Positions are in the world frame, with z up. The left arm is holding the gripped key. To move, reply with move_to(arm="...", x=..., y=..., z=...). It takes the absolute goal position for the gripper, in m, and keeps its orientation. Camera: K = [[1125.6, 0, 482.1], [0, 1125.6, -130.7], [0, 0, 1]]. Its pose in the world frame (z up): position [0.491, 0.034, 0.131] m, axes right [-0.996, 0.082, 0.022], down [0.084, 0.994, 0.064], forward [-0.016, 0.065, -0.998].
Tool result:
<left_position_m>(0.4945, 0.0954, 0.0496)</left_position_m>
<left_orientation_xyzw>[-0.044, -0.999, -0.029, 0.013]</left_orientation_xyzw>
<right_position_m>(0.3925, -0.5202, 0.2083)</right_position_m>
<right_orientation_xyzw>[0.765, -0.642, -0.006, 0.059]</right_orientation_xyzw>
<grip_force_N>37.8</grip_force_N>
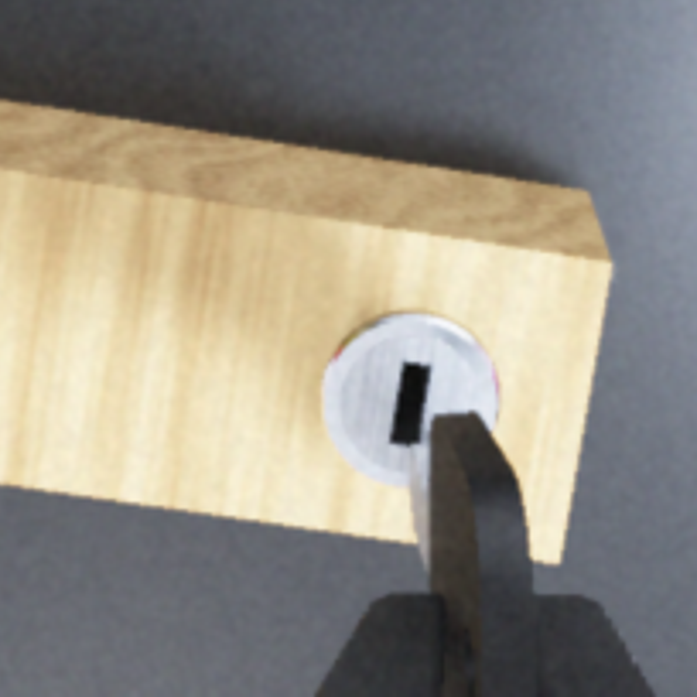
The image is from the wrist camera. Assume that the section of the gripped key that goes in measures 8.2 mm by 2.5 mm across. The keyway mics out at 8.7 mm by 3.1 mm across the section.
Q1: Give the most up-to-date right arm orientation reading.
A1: [0.765, -0.642, -0.006, 0.059]
